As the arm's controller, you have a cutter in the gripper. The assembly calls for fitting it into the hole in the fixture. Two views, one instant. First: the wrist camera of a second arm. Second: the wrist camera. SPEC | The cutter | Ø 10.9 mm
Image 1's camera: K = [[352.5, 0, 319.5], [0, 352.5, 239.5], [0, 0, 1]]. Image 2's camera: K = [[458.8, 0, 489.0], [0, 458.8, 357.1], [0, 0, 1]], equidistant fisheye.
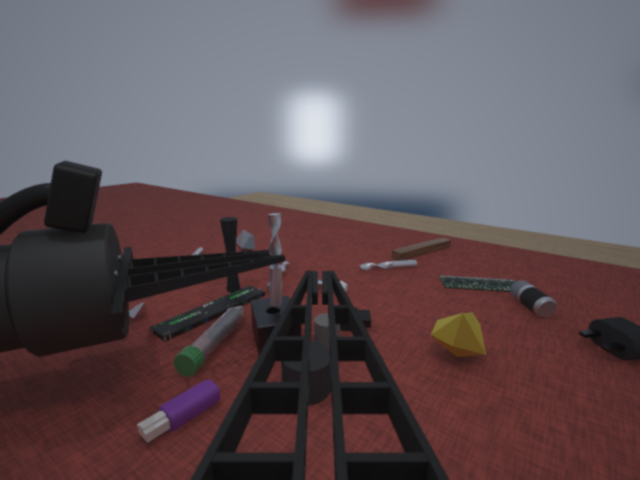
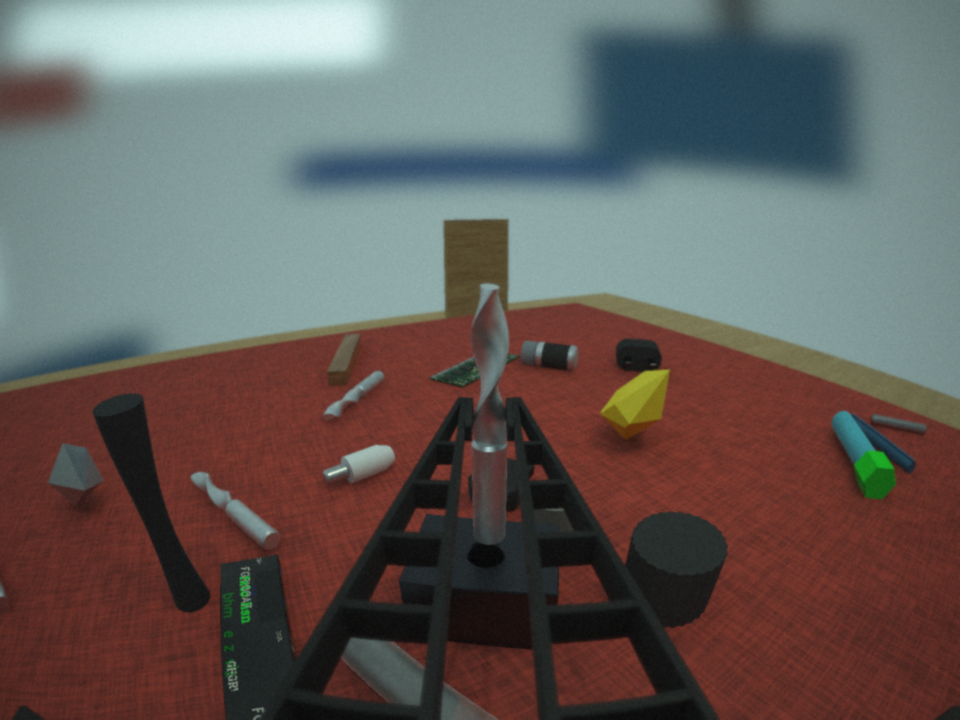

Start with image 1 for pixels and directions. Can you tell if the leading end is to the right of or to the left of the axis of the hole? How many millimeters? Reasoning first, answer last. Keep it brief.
Leading end at (276, 304), hole at (273, 310)
Gap along the axis ≈ 5.7 mm
Pushed straight in, it lands at (276, 310)
Its miss has a component of 3.2 px right
Scale that way ≈ 1.11 px/mm
Offset = 3.2 / 1.11 = 2.9 mm
Final answer: 2.9 mm right
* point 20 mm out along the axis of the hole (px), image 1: (272, 290)
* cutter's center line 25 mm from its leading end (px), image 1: (275, 279)
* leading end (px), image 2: (489, 536)
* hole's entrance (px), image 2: (485, 554)
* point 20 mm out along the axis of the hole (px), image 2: (485, 508)
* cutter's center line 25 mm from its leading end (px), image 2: (489, 476)
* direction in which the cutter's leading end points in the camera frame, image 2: [0.00, 0.95, 0.30]
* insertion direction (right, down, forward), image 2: [0.00, 0.95, 0.31]
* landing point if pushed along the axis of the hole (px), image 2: (489, 548)
